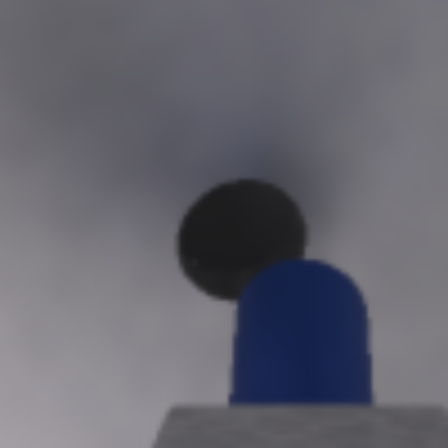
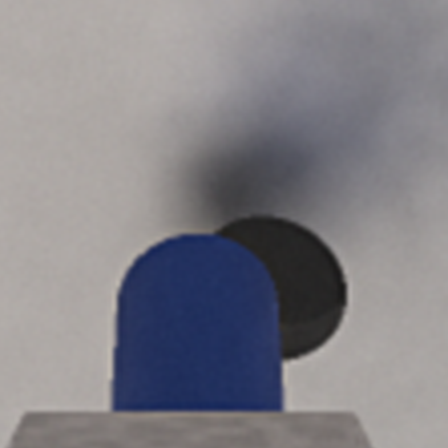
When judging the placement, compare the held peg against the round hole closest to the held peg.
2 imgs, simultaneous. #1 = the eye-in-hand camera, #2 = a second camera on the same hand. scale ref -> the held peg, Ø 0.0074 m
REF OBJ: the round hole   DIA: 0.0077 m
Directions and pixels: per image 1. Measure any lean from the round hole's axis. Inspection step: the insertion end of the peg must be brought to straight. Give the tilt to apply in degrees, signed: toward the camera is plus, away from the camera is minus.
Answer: 3.9°
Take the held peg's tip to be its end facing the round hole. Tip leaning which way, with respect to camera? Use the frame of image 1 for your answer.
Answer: Away from the camera.
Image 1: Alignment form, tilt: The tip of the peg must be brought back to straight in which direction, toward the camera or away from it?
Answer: The tip must be brought back 3.9° toward the camera.
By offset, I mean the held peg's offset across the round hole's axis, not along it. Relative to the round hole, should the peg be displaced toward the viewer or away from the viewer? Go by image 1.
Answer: Toward the viewer
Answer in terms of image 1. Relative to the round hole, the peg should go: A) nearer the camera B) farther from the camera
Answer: A
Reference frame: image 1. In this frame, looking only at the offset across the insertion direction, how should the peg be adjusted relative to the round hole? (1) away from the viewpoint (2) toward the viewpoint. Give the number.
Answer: 2
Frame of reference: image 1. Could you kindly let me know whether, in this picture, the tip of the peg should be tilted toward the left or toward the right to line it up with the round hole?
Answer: The tip should be tilted toward the left.
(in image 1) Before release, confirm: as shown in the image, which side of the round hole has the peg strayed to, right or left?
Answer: Right
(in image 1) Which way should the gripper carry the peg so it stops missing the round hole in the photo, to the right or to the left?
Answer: It should carry it to the left.
